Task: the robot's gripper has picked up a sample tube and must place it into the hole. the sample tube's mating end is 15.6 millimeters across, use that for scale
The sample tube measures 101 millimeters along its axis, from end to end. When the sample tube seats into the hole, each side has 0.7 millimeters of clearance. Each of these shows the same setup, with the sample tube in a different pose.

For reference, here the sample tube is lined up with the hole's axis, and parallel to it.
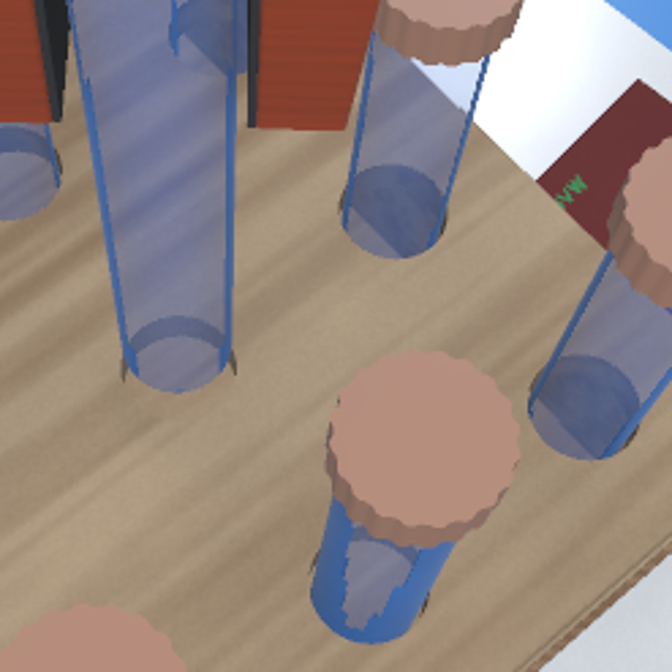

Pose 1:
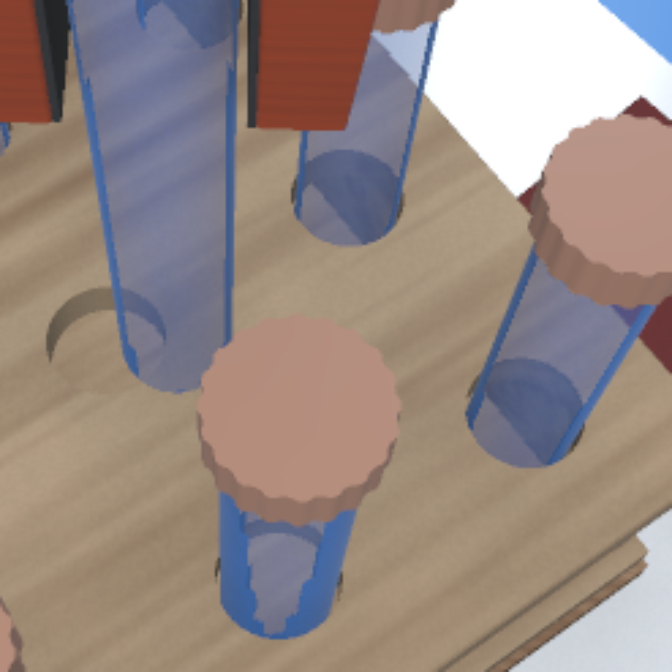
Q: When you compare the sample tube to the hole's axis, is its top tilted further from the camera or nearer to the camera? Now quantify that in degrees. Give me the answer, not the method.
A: nearer, 1°
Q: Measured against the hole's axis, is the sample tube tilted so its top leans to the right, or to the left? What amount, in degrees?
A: 0°
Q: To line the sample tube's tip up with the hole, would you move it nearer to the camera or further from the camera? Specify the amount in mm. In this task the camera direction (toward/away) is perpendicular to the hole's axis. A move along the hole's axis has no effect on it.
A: further, 2 mm
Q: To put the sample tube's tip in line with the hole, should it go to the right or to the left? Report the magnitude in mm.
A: left, 10 mm
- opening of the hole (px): (106, 339)
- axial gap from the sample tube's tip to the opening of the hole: 0 mm

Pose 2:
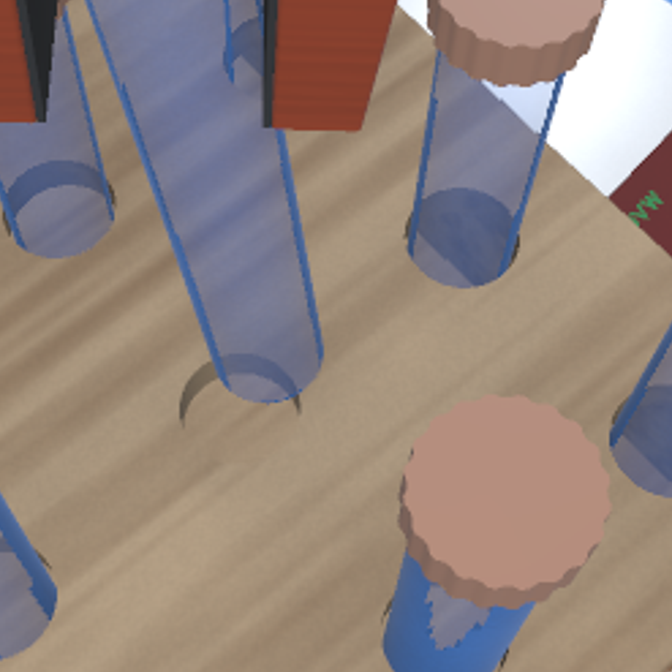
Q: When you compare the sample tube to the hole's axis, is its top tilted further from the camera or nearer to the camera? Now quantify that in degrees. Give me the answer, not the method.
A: further, 2°
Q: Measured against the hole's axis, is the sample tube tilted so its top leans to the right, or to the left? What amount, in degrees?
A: left, 6°
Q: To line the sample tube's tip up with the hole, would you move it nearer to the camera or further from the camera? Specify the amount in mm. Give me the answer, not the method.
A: nearer, 7 mm
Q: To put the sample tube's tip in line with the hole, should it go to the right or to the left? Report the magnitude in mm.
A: left, 5 mm
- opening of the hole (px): (240, 407)
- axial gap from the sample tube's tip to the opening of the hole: 2 mm

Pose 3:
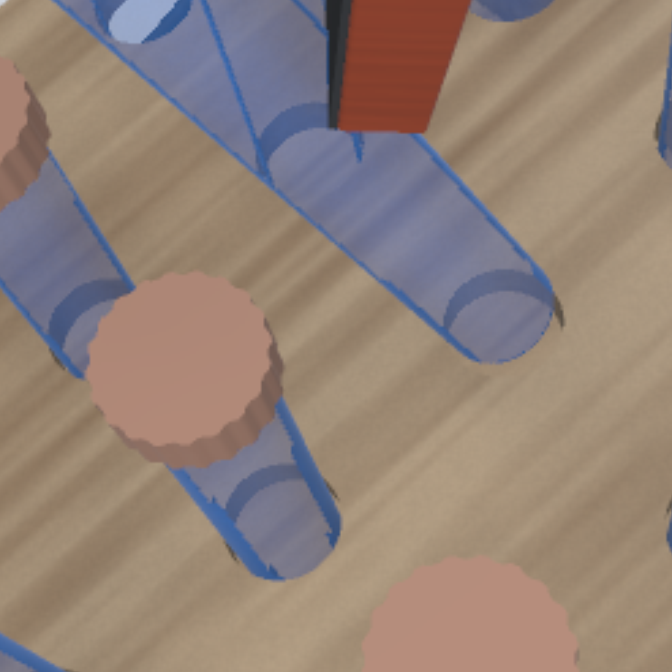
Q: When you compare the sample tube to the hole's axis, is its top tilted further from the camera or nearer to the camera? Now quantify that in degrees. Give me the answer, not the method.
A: 0°
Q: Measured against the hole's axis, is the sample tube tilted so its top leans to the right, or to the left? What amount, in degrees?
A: left, 20°
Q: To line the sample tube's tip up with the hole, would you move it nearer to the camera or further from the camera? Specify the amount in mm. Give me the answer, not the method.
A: further, 2 mm
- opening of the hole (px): (503, 322)
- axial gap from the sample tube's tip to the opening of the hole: 8 mm

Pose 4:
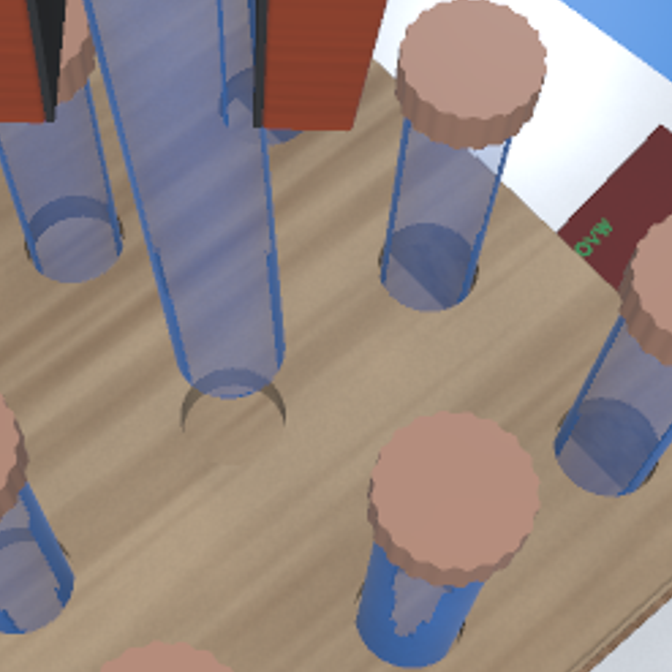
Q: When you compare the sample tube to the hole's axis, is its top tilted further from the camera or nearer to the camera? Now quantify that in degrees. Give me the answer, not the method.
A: further, 1°
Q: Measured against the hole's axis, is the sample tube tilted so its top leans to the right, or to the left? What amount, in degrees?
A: left, 3°
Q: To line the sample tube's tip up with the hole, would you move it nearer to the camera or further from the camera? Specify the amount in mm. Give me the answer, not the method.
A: further, 2 mm
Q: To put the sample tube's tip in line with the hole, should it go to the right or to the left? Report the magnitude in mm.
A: 0 mm
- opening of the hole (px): (233, 415)
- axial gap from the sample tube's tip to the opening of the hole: 28 mm

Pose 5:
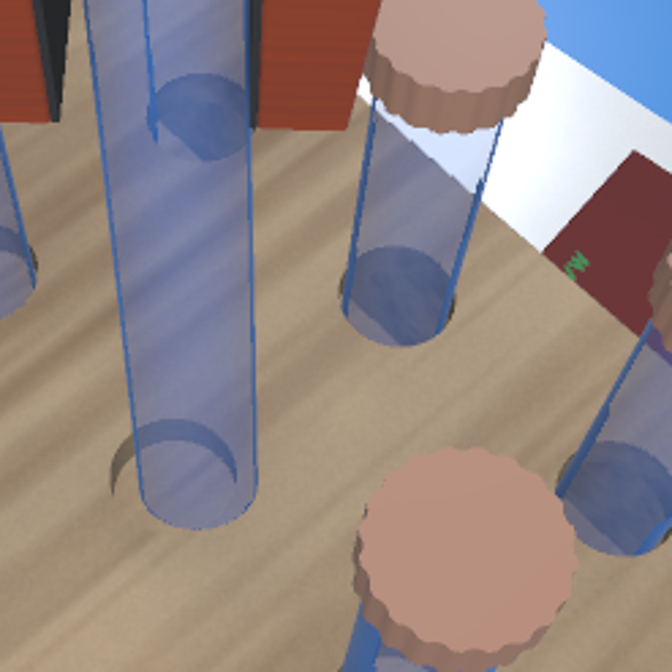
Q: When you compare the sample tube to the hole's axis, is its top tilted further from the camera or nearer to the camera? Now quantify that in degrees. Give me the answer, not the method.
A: further, 18°
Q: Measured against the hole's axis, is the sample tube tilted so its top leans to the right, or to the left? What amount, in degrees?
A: left, 1°
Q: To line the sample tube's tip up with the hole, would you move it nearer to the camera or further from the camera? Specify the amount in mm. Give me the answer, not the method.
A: further, 3 mm
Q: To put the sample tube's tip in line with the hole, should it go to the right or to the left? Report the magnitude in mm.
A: left, 3 mm
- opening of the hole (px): (173, 475)
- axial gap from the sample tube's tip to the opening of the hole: 2 mm

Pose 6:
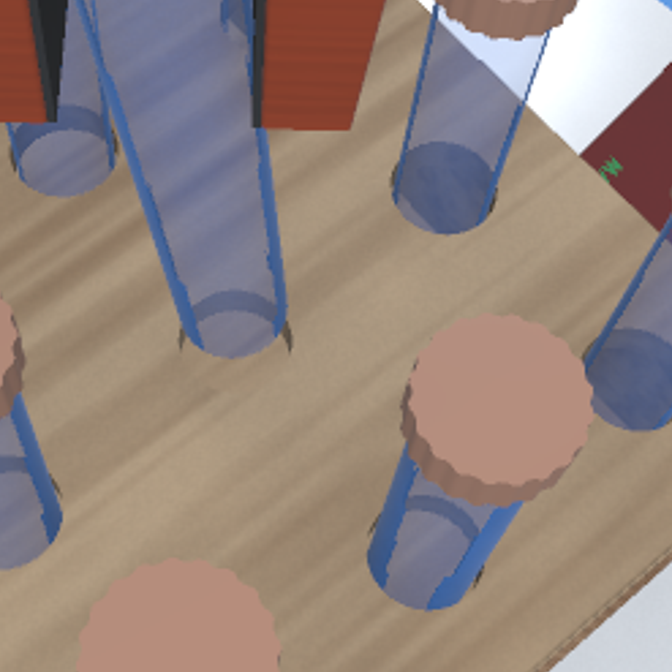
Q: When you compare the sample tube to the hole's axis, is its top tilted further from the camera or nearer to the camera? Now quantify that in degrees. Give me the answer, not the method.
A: nearer, 5°
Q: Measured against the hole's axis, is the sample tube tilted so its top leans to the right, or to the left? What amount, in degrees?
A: left, 5°
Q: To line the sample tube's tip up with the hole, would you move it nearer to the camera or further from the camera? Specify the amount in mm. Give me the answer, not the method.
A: 0 mm
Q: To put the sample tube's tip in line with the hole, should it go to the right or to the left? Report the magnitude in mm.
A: 0 mm
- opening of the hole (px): (235, 340)
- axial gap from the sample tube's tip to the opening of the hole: 9 mm

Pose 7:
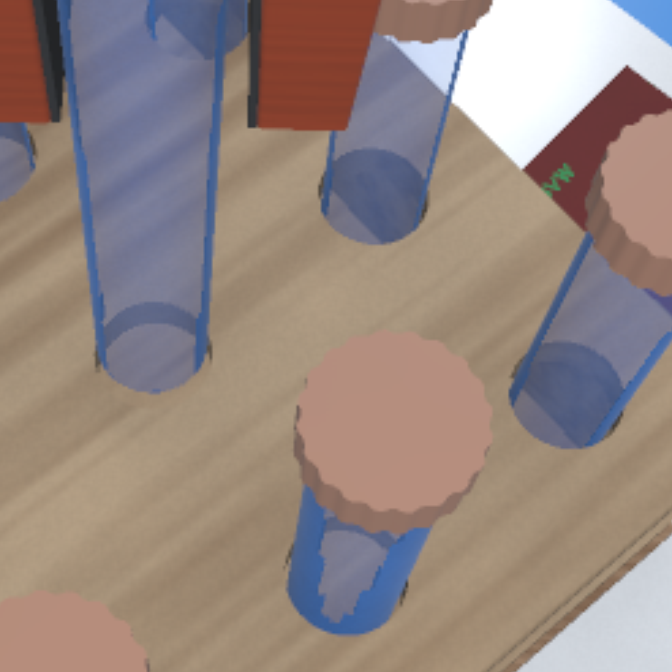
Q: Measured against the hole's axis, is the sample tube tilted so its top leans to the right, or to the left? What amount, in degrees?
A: right, 2°
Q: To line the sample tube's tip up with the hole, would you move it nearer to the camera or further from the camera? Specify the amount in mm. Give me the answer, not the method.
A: 0 mm
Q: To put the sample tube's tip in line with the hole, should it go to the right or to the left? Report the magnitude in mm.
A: 0 mm
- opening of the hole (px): (153, 354)
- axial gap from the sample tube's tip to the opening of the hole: 4 mm
